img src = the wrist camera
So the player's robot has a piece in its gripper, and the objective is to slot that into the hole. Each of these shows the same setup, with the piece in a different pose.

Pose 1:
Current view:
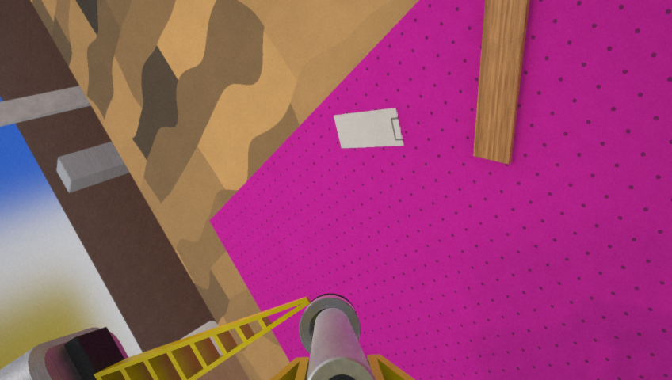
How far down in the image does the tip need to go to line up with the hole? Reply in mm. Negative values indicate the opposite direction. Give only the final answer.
1.4
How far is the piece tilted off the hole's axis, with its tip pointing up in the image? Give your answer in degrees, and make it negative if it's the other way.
0
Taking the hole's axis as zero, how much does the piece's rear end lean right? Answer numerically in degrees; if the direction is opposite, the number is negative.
1
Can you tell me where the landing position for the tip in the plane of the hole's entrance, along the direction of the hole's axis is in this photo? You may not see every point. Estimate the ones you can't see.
(332, 325)

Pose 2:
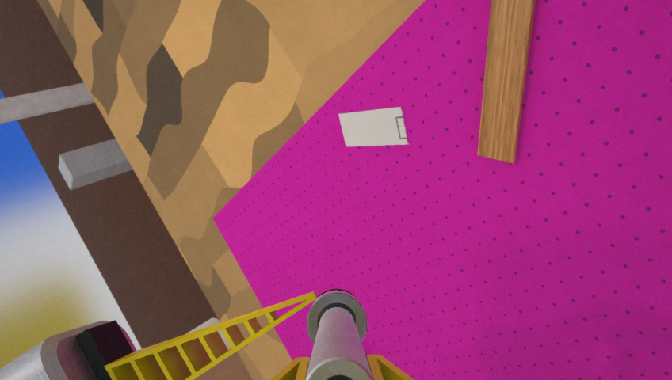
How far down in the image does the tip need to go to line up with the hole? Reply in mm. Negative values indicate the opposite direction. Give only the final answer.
0.0
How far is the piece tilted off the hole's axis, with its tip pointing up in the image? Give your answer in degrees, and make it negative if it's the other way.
0
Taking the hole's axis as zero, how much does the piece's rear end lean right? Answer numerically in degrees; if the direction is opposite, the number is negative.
0
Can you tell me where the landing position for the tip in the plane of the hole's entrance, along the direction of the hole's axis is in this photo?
(337, 323)

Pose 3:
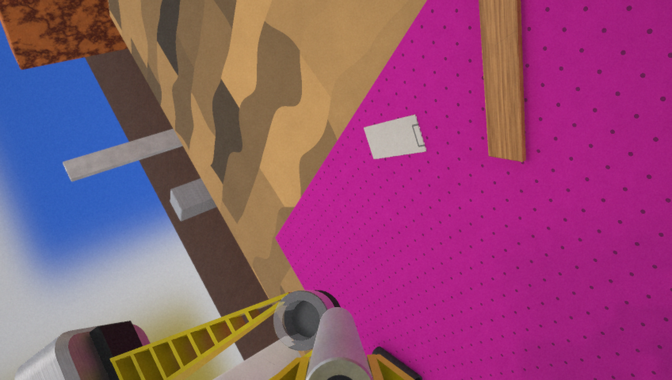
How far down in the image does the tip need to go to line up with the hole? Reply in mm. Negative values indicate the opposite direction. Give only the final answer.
-0.8
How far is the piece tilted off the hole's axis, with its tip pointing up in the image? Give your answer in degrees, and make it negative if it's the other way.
3
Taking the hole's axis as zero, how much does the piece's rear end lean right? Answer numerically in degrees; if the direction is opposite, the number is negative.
12
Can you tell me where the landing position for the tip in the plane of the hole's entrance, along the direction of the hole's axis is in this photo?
(341, 323)

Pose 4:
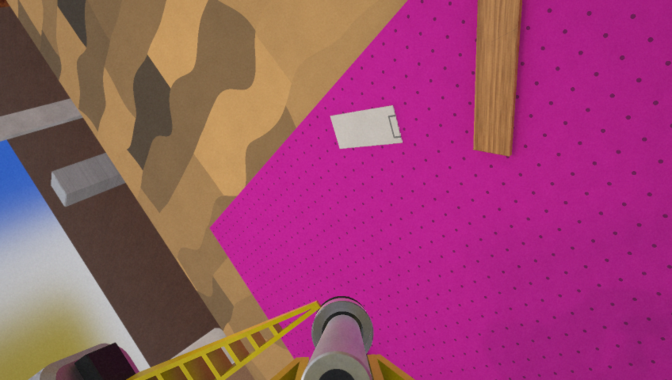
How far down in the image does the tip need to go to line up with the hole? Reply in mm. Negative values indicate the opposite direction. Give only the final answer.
0.0
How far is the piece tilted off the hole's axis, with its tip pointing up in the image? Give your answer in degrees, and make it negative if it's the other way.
-2
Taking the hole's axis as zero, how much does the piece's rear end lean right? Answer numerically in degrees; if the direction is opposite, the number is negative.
-2
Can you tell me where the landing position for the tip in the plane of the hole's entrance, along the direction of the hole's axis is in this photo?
(342, 332)

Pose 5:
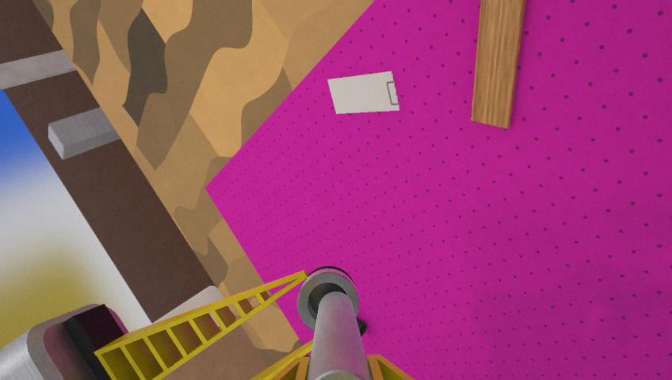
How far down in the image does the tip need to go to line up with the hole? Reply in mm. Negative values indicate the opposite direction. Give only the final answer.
-2.0
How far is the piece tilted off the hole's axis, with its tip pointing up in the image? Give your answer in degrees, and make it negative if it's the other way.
0
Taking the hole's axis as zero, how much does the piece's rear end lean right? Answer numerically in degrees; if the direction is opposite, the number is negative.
0
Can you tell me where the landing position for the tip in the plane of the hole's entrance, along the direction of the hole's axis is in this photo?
(335, 309)

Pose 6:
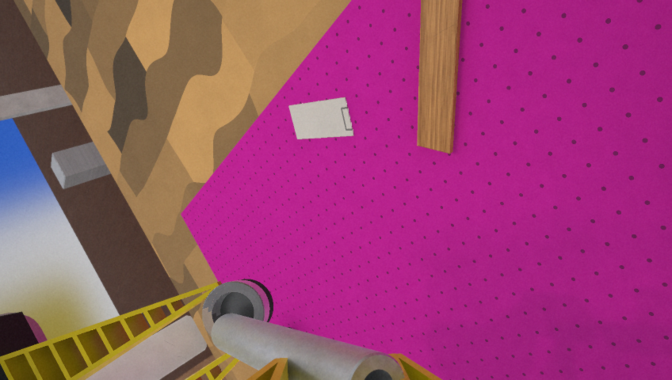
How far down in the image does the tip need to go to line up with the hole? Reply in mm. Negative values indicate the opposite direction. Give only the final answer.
-5.4
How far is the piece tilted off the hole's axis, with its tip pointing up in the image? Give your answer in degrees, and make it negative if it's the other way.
-1
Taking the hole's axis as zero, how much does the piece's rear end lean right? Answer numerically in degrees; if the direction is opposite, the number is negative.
29
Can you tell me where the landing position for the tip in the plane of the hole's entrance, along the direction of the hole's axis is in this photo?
(233, 329)
